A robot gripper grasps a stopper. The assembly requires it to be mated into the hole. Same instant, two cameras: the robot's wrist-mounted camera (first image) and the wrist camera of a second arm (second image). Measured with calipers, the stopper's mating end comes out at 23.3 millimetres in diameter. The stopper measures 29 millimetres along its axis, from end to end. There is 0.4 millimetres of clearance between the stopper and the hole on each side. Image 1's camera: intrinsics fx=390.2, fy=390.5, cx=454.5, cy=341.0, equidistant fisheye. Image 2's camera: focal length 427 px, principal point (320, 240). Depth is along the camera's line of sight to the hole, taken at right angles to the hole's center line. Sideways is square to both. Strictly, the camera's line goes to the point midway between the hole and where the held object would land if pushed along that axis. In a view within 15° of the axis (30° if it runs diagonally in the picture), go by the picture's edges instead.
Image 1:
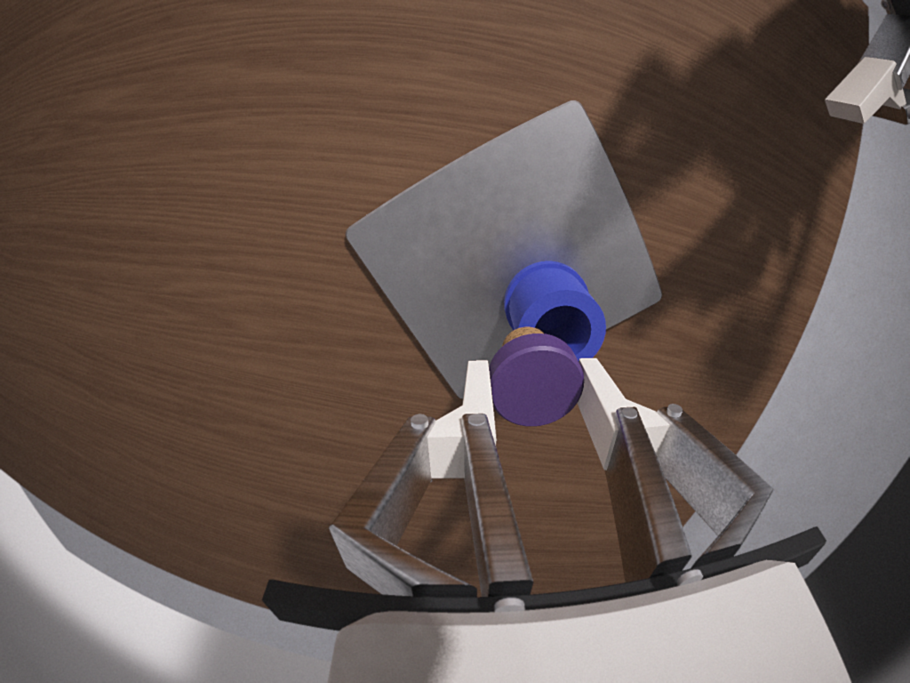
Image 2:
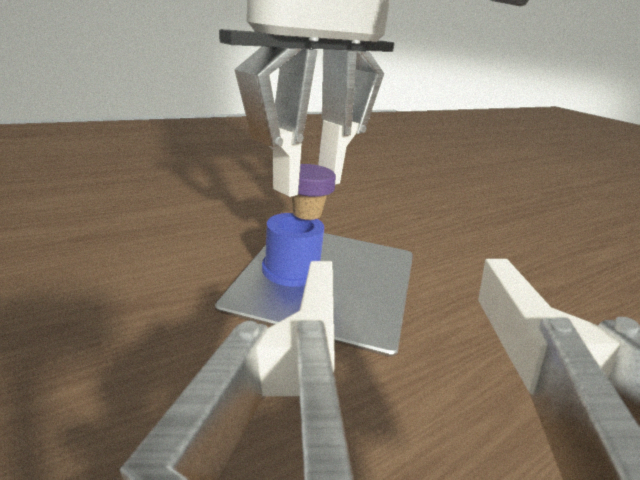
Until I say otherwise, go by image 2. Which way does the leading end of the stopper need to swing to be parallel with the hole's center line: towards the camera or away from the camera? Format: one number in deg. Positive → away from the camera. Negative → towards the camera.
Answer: 0

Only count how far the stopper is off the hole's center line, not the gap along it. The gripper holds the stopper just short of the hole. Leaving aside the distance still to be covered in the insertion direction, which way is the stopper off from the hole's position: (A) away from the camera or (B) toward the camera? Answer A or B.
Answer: A

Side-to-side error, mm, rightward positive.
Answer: 6.8 mm

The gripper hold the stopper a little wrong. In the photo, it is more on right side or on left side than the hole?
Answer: Right side

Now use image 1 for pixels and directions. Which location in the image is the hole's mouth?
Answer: (562, 333)

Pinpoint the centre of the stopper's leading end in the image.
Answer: (525, 348)

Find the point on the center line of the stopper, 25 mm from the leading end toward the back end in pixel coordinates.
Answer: (535, 383)

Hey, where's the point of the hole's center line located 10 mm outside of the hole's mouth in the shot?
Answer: (568, 345)

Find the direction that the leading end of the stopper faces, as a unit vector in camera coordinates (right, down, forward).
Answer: [0.02, -0.46, 0.89]

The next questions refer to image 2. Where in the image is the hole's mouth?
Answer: (295, 224)

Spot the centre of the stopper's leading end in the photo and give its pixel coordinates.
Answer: (307, 213)

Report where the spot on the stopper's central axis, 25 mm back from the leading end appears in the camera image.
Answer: (310, 178)

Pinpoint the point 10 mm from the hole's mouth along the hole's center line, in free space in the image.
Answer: (297, 210)

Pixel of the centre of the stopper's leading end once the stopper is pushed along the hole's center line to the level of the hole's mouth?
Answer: (306, 216)

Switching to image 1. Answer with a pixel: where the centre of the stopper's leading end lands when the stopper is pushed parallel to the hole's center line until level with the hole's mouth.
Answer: (524, 346)
